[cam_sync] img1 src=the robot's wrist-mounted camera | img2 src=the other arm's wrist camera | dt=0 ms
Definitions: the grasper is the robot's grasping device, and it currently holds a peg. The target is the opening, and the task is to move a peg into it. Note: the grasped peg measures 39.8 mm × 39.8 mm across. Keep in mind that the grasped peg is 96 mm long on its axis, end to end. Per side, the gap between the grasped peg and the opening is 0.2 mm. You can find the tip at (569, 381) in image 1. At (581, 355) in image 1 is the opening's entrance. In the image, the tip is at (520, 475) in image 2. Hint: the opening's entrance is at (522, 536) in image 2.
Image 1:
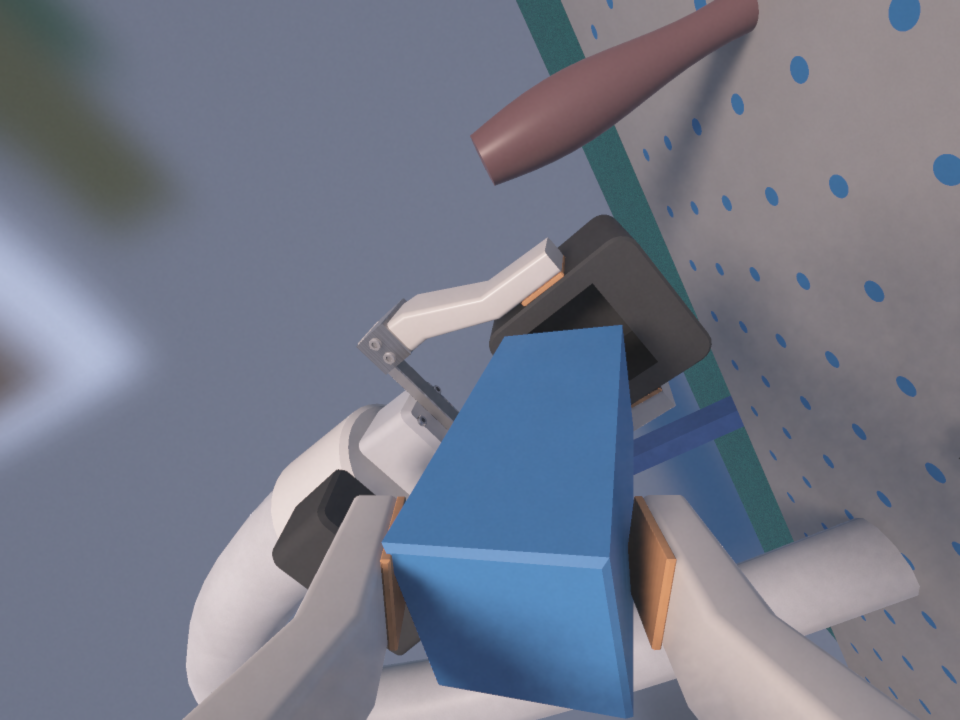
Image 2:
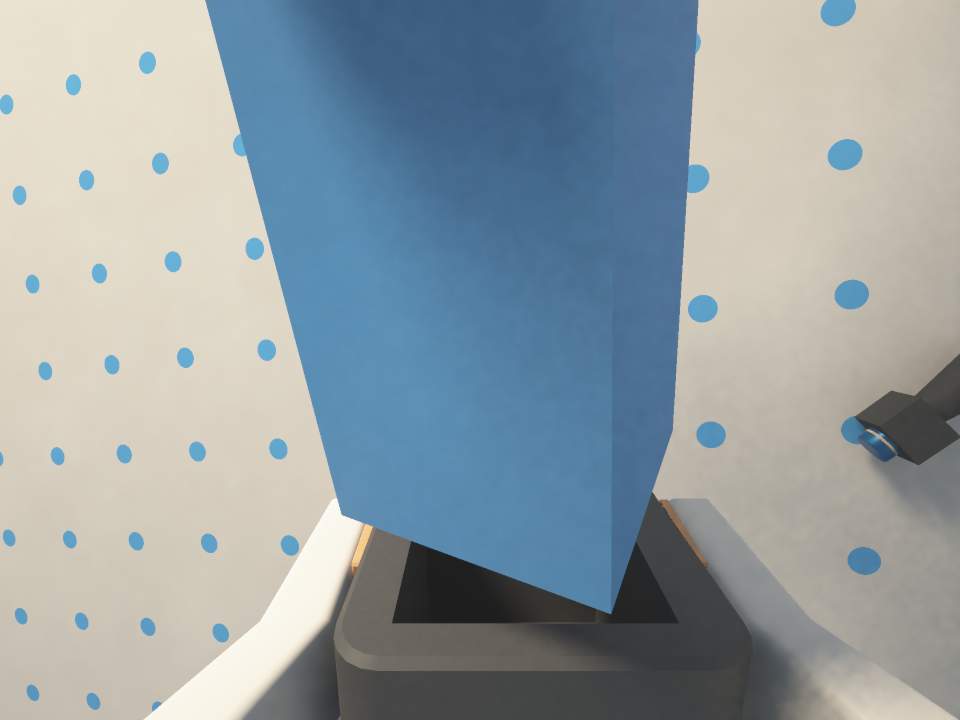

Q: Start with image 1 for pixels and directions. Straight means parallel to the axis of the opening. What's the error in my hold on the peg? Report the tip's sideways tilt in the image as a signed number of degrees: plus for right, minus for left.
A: 10°

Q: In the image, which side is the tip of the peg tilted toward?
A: Right

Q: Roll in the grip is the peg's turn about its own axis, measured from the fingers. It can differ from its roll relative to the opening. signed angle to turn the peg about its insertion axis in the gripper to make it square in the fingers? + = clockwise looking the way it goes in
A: +13°

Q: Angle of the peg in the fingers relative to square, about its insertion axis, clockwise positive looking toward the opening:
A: -13°

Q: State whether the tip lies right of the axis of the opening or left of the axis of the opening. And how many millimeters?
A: 6 mm left

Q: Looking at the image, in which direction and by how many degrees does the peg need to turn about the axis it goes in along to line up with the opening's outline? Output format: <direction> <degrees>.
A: counterclockwise 30

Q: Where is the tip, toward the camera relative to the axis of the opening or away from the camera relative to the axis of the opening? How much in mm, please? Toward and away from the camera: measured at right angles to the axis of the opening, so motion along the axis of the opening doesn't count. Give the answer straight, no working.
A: 2 mm away

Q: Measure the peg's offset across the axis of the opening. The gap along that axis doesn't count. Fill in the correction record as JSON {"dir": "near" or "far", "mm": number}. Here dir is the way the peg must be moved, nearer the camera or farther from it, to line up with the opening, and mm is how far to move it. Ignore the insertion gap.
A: {"dir": "near", "mm": 2}
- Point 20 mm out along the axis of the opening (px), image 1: (586, 380)
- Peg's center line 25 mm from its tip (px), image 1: (560, 419)
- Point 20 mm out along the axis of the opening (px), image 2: (525, 434)
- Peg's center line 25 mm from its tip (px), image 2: (508, 329)
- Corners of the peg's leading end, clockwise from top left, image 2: (354, 518), (477, 406), (663, 438), (603, 609)
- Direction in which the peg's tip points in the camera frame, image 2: [0.10, 0.92, 0.37]
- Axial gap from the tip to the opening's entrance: 15 mm
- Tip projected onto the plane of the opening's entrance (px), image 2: (518, 558)
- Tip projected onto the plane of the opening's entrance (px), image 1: (567, 362)

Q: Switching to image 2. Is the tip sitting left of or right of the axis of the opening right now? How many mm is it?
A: 1 mm left
